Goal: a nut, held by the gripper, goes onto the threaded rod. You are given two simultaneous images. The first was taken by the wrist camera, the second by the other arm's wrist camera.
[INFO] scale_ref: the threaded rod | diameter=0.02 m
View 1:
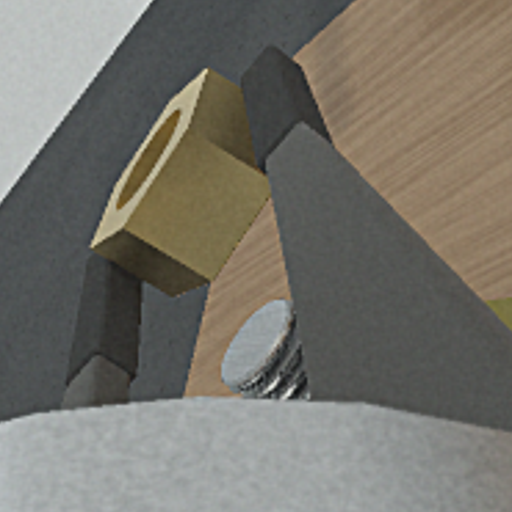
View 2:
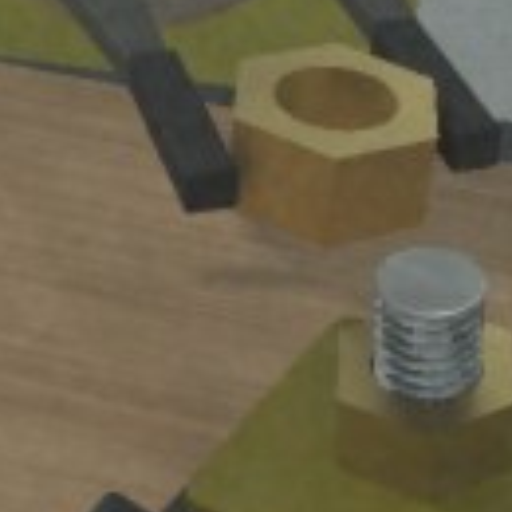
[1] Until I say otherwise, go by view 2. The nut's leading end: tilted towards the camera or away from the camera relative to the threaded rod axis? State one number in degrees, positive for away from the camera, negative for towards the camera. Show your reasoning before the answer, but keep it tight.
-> Leading end at (325, 186)
10 mm back along its center line: (331, 135)
If it were straight, that would be at (324, 136)
The difference has a component of 1.8 px away from the camera
At about 3.47 px/mm, that's 1.8 / 3.47 = 0.5 mm
Its tail end leans asin(0.5 / 10) = 3° that way, so its leading end points towards the camera
=> -3
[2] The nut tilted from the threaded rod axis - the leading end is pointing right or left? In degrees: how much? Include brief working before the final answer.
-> Leading end at (325, 186)
10 mm back along its center line: (331, 135)
If it were straight, that would be at (324, 136)
The difference has a component of 6.8 px right
At about 6.18 px/mm, that's 6.8 / 6.18 = 1.1 mm
Its tail end leans asin(1.1 / 10) = 6° that way, so its leading end points left
=> 6° left
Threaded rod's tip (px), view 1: (253, 339)
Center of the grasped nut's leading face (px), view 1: (231, 210)
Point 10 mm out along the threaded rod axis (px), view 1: (212, 308)
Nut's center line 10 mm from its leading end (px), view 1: (182, 180)
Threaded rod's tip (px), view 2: (430, 279)
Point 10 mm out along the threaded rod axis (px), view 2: (432, 233)
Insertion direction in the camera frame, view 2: [-0.01, 0.81, 0.59]
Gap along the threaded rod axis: 21.1 mm
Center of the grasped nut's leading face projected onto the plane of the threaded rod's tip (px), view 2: (325, 286)
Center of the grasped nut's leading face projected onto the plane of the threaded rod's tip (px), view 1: (322, 283)
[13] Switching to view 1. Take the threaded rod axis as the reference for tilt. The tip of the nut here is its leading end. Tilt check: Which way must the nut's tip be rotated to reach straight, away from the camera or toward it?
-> The tip must be rotated 2° away from the camera.
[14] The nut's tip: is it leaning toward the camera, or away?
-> toward
